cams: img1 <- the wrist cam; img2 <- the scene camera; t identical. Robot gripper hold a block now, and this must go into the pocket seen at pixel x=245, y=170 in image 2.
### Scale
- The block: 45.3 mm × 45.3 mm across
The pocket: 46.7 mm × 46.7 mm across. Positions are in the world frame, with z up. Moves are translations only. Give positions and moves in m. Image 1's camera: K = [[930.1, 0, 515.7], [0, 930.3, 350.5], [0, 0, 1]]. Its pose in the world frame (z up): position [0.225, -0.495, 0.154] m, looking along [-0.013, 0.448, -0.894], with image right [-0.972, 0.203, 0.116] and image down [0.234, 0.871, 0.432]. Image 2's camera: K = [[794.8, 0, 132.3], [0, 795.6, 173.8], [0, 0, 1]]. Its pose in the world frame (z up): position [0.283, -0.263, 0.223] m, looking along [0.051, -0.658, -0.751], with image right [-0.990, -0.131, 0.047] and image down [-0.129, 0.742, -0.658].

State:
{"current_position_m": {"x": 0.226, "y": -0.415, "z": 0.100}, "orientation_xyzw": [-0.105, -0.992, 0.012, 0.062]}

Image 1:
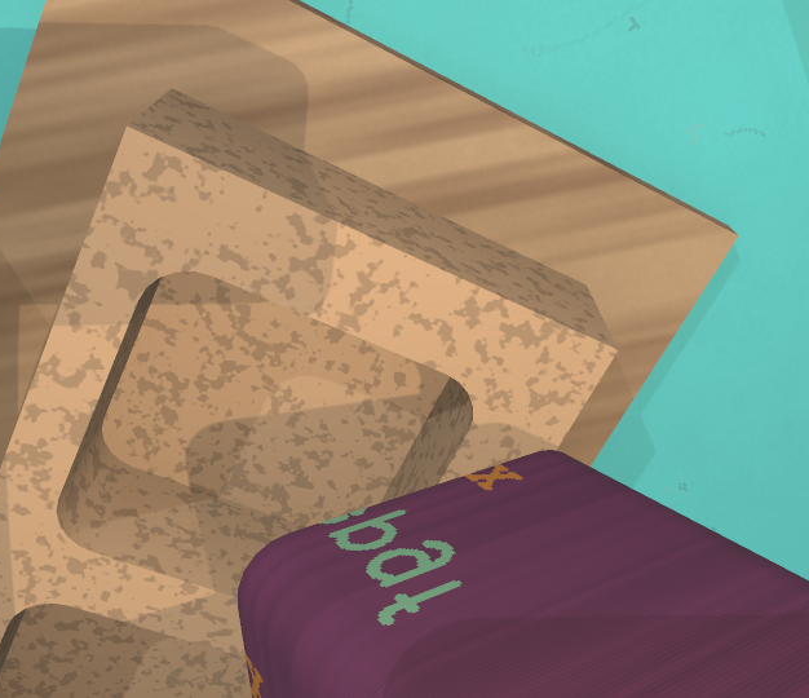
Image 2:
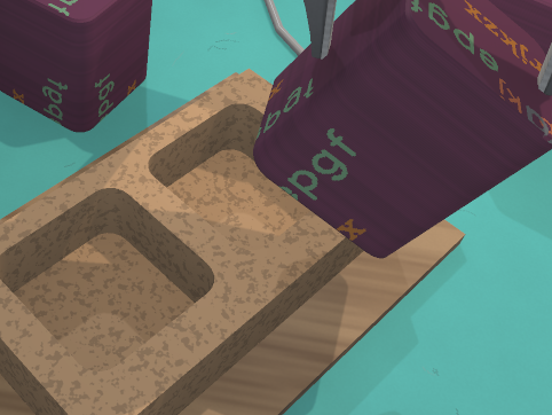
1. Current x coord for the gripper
0.226 m
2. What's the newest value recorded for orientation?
[-0.105, -0.992, 0.012, 0.062]
